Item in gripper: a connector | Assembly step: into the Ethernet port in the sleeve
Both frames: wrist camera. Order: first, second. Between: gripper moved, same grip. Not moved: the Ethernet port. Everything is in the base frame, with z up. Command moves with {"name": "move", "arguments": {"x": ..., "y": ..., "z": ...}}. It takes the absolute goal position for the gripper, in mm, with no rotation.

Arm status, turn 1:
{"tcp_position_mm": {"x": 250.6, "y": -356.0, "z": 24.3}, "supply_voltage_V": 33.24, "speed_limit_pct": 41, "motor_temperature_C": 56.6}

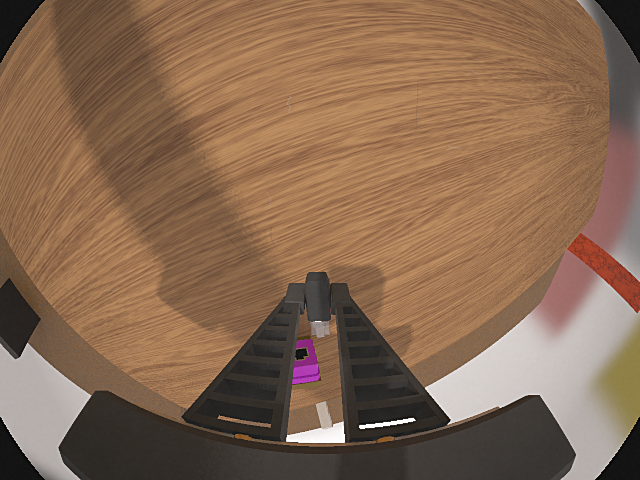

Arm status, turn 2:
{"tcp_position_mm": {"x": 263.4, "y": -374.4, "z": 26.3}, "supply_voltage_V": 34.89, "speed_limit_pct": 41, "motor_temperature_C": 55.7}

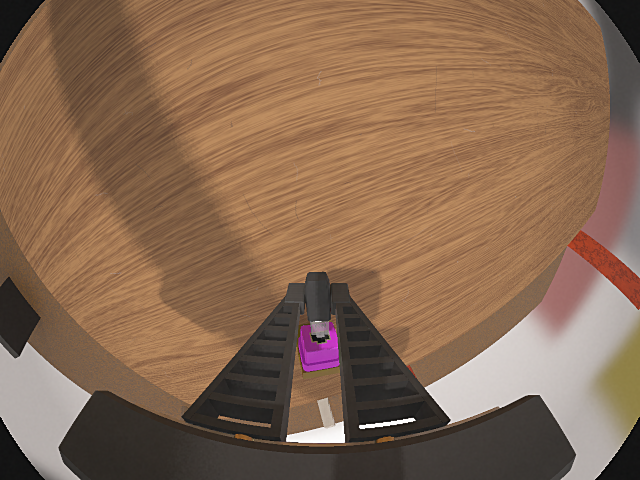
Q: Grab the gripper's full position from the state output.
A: {"x": 263.4, "y": -374.4, "z": 26.3}

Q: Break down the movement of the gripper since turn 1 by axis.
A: {"x": 12.8, "y": -18.4, "z": 2.0}

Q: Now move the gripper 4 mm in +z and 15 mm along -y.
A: {"name": "move", "arguments": {"x": 263.4, "y": -389.4, "z": 30.3}}
